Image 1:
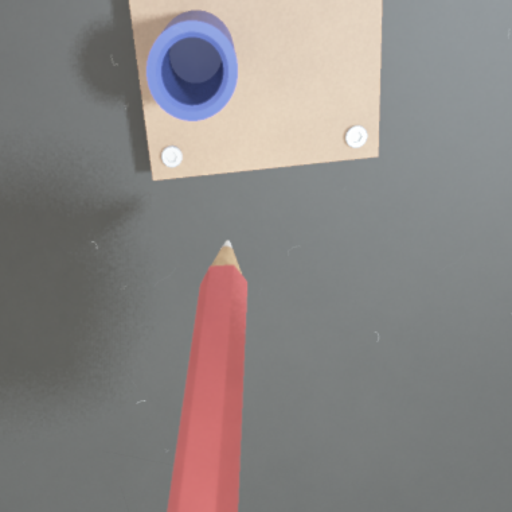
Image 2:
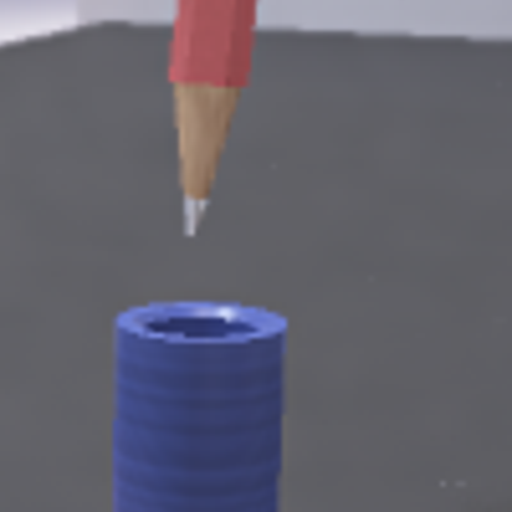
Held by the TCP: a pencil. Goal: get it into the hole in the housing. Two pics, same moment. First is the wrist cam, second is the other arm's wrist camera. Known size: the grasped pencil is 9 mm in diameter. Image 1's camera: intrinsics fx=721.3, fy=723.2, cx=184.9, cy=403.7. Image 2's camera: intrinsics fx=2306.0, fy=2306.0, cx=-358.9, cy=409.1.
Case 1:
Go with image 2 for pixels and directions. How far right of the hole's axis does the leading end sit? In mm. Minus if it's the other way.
-1.3

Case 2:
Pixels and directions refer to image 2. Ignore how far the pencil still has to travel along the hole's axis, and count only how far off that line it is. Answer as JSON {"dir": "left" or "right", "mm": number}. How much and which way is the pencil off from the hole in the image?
{"dir": "left", "mm": 1.3}

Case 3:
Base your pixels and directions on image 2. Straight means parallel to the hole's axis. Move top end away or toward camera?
toward

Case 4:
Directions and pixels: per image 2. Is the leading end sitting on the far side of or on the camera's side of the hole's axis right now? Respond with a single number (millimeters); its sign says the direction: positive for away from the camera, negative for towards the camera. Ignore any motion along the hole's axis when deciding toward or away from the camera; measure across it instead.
+32.9

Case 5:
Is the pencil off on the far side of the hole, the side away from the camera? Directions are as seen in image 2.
Yes

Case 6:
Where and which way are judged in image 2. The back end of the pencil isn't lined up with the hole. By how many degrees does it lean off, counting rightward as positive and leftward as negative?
+4.4°
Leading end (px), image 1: (227, 242)
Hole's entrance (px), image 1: (192, 72)
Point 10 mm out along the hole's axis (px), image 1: (190, 80)
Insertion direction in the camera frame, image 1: [0.03, -0.52, 0.85]
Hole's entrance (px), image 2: (200, 321)
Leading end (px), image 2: (191, 235)
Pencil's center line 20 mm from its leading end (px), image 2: (210, 63)
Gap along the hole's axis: 2.6 mm
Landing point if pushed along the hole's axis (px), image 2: (190, 256)
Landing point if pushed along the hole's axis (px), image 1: (227, 238)

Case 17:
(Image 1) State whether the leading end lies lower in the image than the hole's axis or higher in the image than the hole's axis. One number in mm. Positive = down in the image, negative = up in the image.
+32.1

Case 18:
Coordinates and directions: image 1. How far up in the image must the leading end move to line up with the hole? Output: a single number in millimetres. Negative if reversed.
+32.1
